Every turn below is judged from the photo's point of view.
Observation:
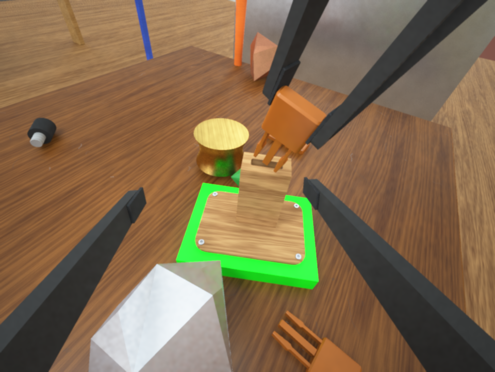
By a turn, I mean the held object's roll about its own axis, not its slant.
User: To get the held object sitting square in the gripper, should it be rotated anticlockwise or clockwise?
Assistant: clockwise

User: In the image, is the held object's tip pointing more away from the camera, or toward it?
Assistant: away

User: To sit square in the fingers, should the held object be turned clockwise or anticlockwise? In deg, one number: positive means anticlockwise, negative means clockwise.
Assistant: -12
